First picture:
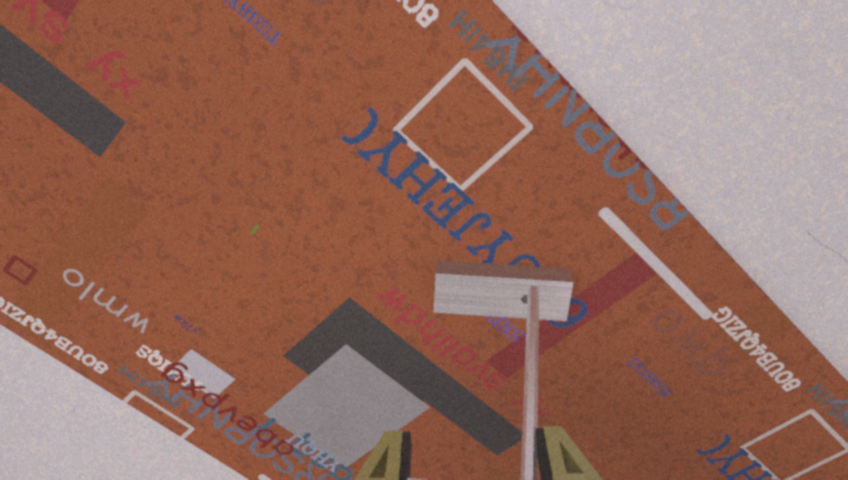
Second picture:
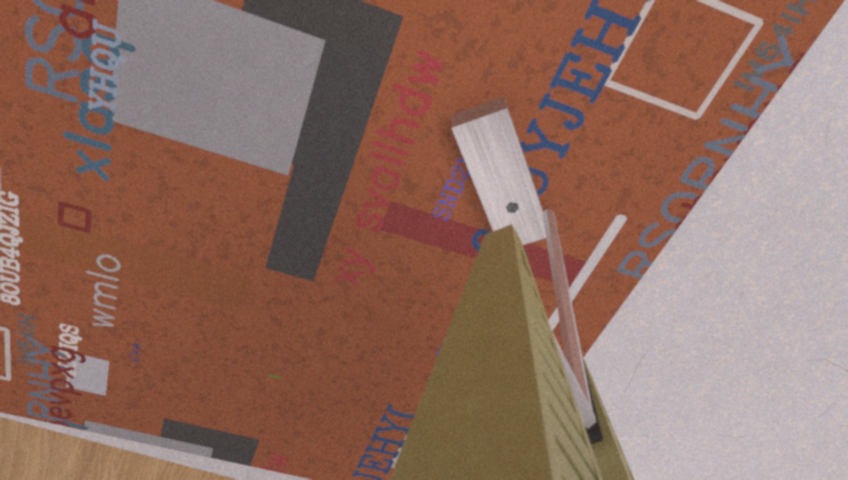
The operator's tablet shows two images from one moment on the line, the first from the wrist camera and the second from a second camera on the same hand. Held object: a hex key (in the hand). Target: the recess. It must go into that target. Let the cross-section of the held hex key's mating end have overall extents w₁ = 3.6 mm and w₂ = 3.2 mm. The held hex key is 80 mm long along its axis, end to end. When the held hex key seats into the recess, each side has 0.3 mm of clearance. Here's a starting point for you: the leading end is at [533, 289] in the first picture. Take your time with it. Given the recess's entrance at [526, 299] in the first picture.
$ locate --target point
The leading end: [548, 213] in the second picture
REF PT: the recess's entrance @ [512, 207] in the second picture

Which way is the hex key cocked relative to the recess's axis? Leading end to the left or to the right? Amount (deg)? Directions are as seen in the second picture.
3° right
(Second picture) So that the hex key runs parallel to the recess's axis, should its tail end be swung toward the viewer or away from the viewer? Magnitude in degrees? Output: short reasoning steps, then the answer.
If it were straight, the hex key would be seen about 35° from end-on
It's seen about 29° from end-on
Its tail end leans 35 - 29 = 6° toward the viewer, so its leading end points away from the viewer
Final answer: 6° away
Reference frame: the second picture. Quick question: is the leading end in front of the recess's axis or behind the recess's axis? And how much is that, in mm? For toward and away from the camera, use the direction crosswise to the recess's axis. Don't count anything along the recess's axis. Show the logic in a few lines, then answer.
The second picture: leading end at [548, 213], recess at [512, 207]
The first picture: leading end at [533, 289], recess at [526, 299]
Let g be the gap along the axis, d the offset away from the second picture's camera, and s the offset to the right in the second picture
s ≈ 10.0 mm
In the second picture it looks 3.9 mm out along the axis: 0.55 g + 0.83 d - 0.04 s = 3.9
In the first picture it looks 2.6 mm across the axis (right is positive): 0.95 d + 0.31 s = 2.6
Solving: g = 8.6 mm, d = -0.5 mm
Final answer: 0.5 mm in front
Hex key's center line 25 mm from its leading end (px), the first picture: [532, 339]
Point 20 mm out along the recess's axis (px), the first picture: [531, 335]
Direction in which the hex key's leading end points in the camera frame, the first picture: [0.16, -0.53, 0.84]
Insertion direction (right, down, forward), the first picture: [0.06, -0.50, 0.86]
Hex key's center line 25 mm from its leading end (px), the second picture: [556, 259]
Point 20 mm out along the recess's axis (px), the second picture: [519, 245]
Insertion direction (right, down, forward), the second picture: [0.01, -0.58, 0.81]
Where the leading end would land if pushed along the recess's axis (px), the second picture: [544, 198]
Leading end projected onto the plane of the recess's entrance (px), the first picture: [531, 275]
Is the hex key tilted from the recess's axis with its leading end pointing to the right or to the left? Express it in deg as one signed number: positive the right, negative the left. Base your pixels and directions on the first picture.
6
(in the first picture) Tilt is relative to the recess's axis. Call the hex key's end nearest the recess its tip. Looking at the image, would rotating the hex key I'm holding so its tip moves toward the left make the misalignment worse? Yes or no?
No
